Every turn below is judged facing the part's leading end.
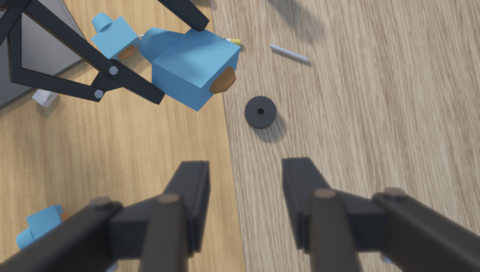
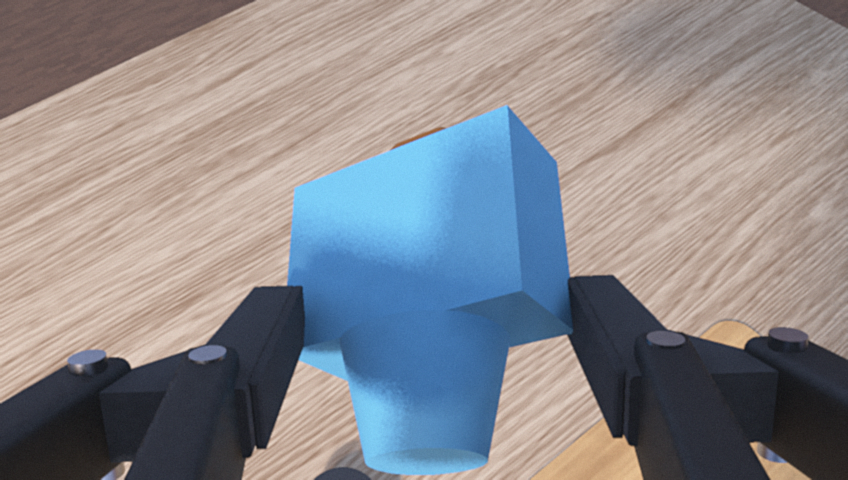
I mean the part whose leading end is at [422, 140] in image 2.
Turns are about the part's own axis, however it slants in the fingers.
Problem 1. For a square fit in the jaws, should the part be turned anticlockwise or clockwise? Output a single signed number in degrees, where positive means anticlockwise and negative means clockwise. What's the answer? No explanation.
31

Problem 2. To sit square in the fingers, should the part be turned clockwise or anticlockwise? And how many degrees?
31° anticlockwise
